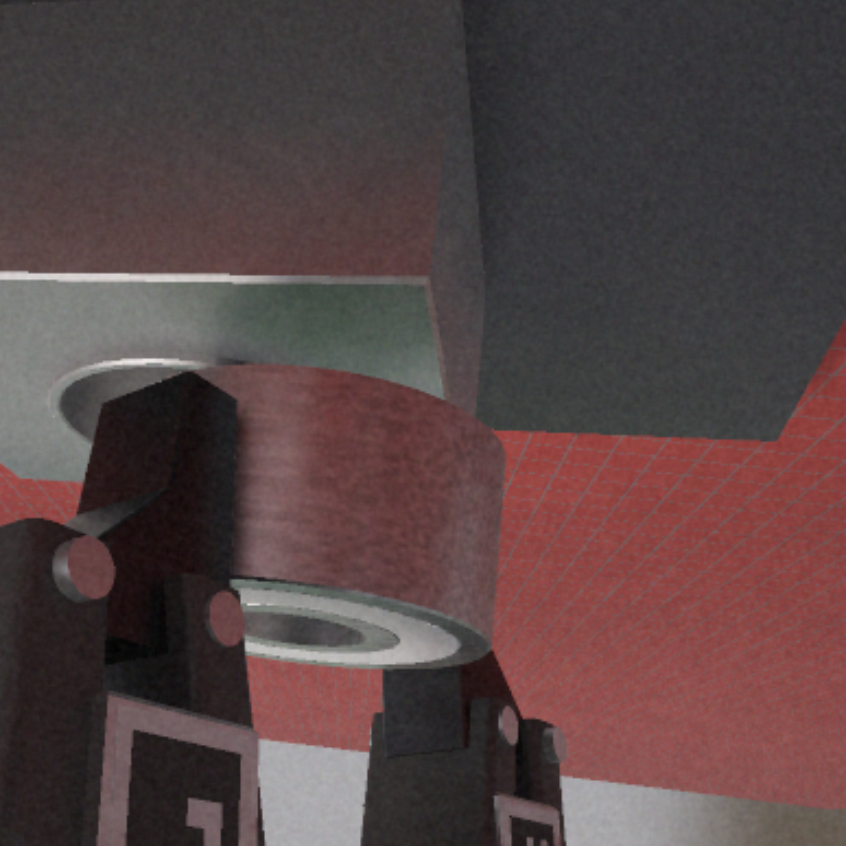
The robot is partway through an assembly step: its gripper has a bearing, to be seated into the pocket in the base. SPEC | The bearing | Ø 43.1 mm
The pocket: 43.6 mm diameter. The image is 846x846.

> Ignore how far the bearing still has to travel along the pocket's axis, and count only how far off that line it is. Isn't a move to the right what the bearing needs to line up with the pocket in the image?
No
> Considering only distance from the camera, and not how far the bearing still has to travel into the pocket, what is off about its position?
It is too close to the camera
